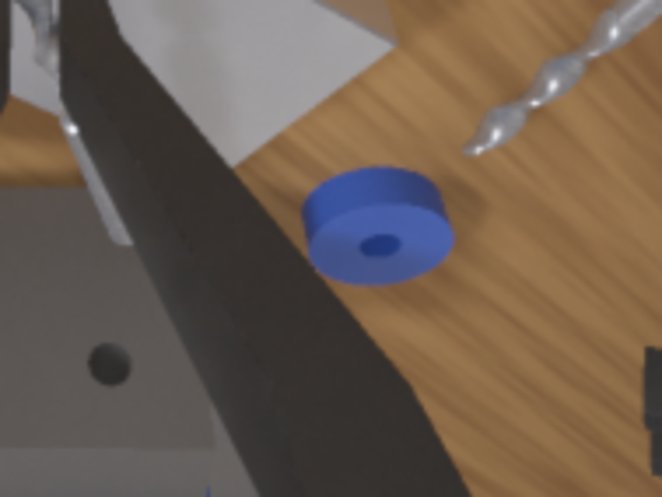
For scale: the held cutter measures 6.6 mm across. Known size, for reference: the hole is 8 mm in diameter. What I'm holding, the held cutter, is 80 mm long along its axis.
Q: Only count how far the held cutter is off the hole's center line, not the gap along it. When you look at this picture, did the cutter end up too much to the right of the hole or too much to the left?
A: right

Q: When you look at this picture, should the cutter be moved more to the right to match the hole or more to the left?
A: left
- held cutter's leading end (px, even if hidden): [128, 228]

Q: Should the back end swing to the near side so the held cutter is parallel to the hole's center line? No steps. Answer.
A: no

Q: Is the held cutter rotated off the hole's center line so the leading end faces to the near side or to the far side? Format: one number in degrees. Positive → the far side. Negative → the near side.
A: 5.6
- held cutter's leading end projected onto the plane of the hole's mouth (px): [119, 335]

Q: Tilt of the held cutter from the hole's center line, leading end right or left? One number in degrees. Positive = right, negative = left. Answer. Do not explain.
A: 14.4

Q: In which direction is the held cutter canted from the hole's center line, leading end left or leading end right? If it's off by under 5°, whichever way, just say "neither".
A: right

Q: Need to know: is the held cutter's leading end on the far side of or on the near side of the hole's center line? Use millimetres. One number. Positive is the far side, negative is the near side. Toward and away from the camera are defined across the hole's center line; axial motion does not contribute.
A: 5.4

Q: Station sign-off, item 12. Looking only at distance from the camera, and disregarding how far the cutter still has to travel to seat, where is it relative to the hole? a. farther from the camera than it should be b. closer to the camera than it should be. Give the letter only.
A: a
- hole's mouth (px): [110, 364]
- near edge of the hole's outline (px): [108, 386]
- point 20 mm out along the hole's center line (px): [114, 304]
